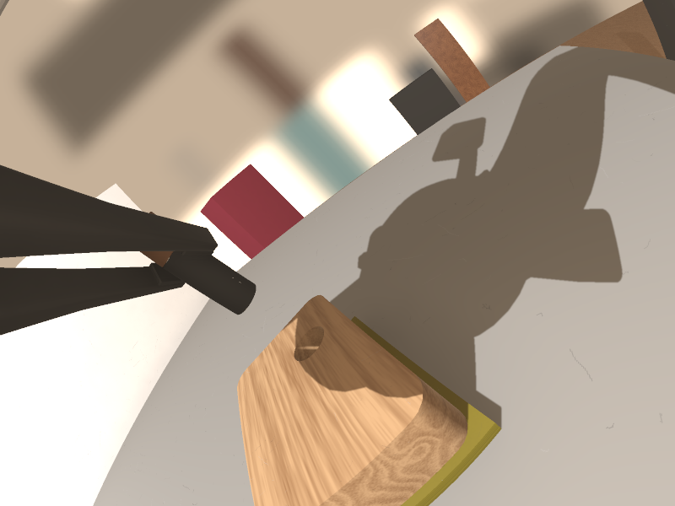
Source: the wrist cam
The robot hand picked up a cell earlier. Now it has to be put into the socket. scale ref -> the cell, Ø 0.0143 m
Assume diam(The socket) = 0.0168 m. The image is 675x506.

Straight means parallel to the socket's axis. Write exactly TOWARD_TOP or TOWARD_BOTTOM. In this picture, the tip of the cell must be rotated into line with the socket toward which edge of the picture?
TOWARD_BOTTOM
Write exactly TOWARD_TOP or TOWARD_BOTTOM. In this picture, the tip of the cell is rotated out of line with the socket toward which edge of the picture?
TOWARD_TOP
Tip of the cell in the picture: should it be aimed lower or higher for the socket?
lower
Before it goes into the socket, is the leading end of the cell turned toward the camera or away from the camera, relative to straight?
away
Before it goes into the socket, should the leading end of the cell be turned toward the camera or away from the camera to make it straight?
toward
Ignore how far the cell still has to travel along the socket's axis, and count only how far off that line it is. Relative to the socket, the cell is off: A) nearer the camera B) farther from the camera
B
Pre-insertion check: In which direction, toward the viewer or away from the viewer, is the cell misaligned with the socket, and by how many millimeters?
Away from the viewer, 11 mm
